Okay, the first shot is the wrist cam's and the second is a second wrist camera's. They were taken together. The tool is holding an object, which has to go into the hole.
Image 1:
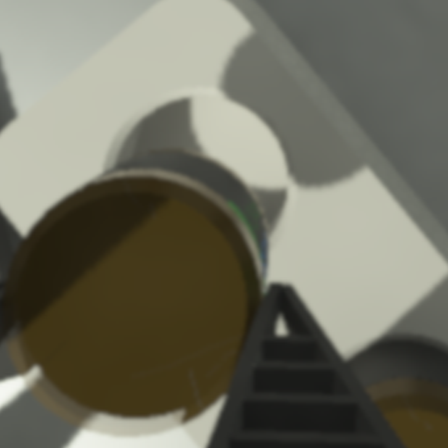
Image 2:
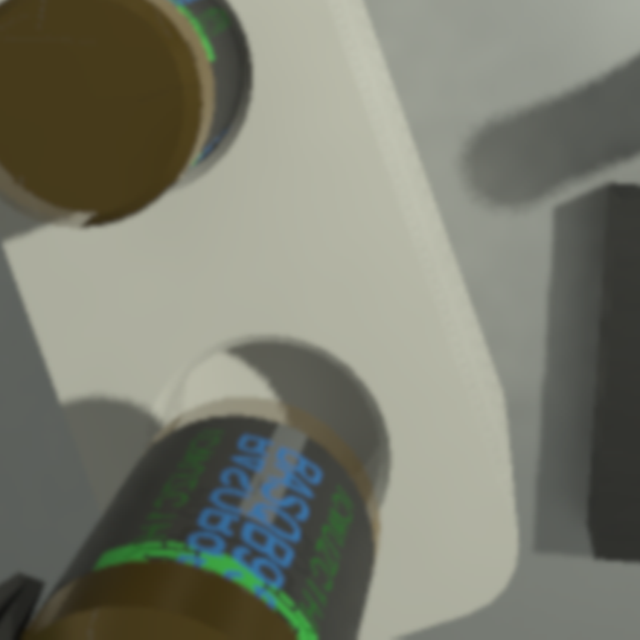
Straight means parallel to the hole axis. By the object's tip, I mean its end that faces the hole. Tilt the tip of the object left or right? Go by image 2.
Left
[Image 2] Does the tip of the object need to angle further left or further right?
Further left
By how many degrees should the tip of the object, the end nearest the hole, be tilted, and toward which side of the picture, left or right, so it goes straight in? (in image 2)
3° to the left
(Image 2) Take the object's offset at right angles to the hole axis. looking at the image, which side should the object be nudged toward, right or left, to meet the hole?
left
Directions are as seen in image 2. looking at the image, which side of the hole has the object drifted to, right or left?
right
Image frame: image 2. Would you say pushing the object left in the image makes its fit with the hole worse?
No
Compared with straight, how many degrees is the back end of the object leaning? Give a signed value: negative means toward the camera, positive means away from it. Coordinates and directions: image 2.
+4°
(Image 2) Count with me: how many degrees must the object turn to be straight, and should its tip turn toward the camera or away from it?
4 degrees, away from the camera.
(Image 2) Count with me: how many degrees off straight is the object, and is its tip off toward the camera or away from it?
4 degrees, toward the camera.
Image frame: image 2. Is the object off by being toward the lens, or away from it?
Toward the lens, 5.7 mm.
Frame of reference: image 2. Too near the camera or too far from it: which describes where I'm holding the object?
Too near the camera.
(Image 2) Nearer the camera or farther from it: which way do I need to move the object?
Farther from it.
